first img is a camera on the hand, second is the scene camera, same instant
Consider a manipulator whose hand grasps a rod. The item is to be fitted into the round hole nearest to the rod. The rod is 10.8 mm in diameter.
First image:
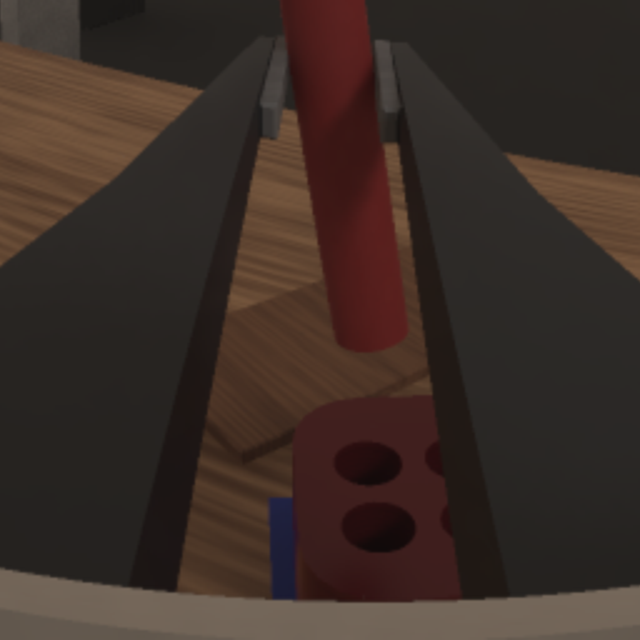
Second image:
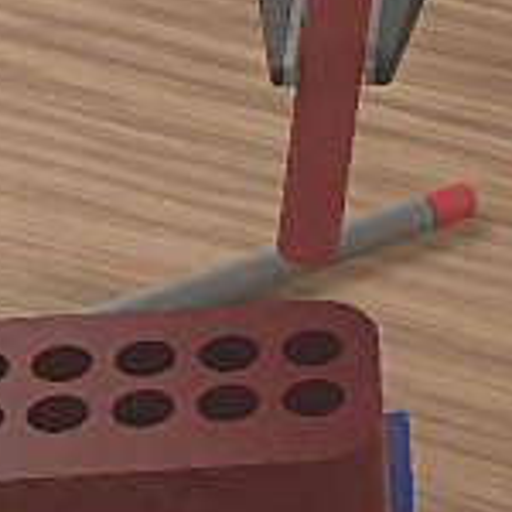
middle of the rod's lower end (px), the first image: (371, 331)
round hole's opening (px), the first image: (367, 463)
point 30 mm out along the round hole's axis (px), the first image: (375, 316)
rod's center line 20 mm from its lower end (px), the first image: (352, 209)
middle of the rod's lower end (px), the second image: (307, 248)
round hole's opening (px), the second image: (313, 397)
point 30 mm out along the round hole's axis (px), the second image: (301, 258)
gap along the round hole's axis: 29.6 mm
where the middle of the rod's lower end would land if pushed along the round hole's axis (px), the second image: (318, 385)
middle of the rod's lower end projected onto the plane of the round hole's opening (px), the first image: (363, 477)
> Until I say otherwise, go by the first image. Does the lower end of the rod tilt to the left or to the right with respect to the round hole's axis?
right
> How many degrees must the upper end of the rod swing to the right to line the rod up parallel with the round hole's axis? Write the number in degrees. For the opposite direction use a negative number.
10
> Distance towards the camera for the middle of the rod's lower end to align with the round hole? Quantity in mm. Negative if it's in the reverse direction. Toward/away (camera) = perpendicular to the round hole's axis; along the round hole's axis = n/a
-3.7
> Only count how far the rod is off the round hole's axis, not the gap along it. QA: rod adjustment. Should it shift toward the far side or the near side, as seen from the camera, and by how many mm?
Far side, 3.7 mm
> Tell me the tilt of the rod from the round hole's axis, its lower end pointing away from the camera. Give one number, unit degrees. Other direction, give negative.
-1
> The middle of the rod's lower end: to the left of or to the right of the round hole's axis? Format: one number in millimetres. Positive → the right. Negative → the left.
-0.5
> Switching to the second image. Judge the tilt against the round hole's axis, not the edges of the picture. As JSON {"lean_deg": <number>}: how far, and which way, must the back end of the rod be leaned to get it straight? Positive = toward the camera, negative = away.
{"lean_deg": -3}
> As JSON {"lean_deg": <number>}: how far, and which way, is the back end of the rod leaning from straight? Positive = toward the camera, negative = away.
{"lean_deg": 3}
